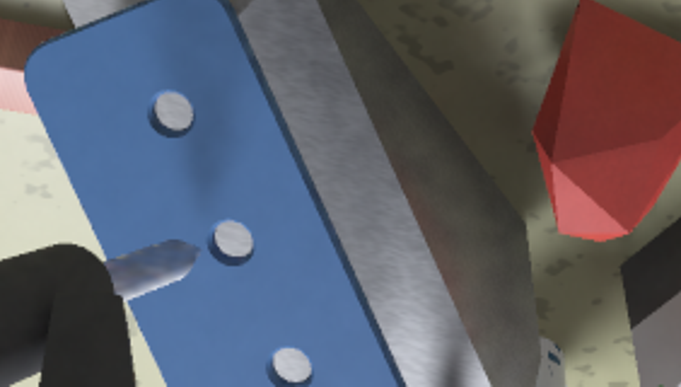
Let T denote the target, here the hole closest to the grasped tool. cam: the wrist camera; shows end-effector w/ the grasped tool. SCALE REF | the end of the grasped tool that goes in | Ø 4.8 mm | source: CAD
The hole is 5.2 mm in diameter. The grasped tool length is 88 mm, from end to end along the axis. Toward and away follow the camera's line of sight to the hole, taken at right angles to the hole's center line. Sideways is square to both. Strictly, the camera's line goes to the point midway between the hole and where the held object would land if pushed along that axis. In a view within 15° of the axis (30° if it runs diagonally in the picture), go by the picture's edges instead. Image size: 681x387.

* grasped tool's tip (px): (198, 250)
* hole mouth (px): (230, 243)
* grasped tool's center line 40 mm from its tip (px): (30, 312)
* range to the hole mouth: 19.5 cm
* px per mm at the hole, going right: 8.0
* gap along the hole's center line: 2.2 mm
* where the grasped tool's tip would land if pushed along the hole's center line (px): (204, 242)
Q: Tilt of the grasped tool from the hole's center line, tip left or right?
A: right
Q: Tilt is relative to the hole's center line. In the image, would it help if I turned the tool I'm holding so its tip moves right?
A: No
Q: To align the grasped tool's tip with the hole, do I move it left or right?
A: right
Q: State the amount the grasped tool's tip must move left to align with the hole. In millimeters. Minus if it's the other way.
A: -2.7
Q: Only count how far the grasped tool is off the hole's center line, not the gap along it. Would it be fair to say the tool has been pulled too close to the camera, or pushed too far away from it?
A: pushed
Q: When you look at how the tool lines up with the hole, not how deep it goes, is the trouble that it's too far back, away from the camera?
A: Yes
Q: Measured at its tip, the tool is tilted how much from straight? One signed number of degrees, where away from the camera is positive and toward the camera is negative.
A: +12°
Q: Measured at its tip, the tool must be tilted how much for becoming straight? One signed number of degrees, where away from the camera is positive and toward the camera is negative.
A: -12°
